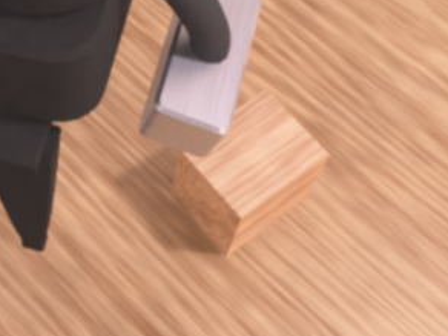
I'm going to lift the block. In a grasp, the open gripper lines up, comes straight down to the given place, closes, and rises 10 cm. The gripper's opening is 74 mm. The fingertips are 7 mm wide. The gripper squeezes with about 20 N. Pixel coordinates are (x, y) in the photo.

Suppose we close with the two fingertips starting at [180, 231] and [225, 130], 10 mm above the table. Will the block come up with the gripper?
No.
